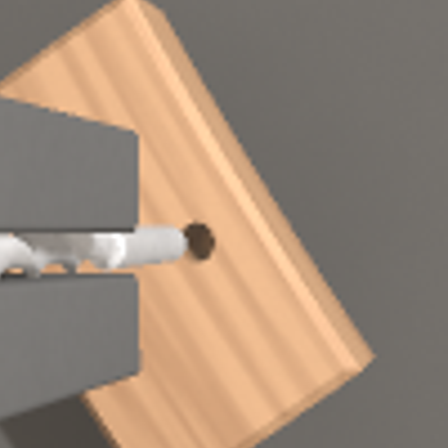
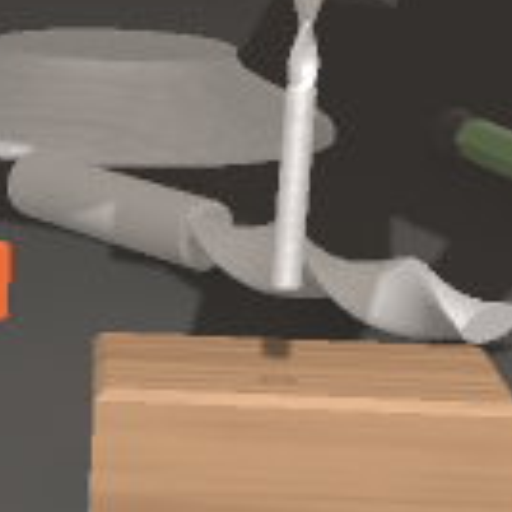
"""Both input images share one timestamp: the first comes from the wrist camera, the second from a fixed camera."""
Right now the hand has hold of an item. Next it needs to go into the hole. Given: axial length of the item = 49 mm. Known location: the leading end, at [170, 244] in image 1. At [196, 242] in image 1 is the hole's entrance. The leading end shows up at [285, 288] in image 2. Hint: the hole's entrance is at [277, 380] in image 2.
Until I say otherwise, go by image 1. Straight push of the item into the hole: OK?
Yes. It's lined up and straight, so guide it straight in.
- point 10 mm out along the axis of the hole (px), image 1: [173, 244]
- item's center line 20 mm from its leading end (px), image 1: [112, 248]
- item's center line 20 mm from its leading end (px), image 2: [300, 104]
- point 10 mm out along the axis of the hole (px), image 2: [284, 291]
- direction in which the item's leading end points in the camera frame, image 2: [-0.02, 0.94, 0.34]
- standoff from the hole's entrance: 10.3 mm
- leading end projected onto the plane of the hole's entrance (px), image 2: [278, 379]
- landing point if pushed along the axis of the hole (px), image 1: [194, 242]
